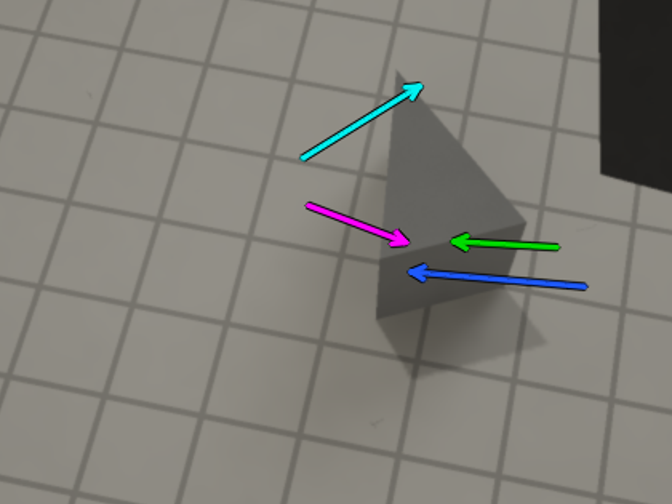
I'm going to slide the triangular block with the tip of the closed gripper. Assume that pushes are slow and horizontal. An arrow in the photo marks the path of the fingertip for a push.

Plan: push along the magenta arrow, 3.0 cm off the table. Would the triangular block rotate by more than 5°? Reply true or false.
true
